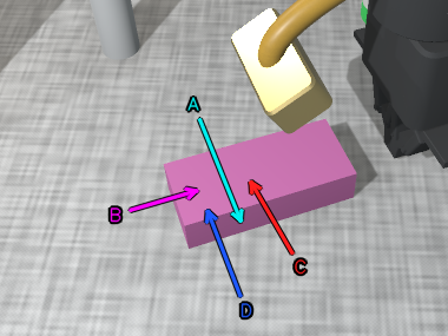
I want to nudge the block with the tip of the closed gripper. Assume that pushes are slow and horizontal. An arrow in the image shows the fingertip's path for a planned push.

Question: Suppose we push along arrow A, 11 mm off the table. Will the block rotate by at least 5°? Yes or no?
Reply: Yes
